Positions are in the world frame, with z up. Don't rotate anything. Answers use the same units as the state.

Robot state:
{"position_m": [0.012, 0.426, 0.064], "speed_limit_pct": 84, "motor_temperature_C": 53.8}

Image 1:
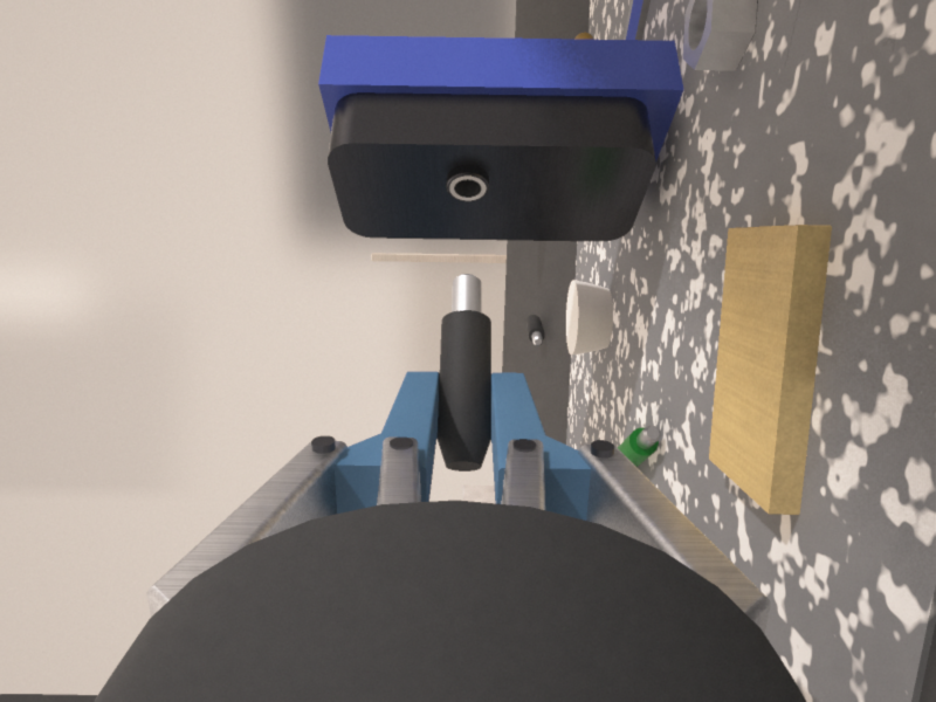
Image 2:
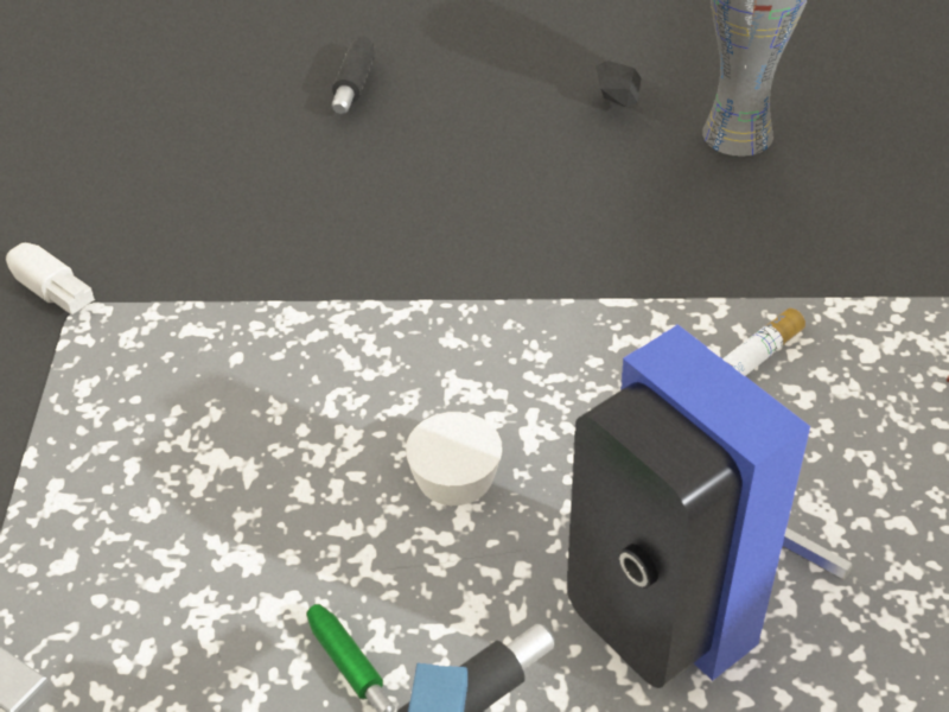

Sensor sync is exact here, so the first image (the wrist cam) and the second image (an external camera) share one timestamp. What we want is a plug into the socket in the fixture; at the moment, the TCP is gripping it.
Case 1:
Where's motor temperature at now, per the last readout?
53.8 C

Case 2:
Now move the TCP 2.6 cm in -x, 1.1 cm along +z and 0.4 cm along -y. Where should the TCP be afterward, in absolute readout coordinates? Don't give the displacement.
[-0.014, 0.422, 0.075]
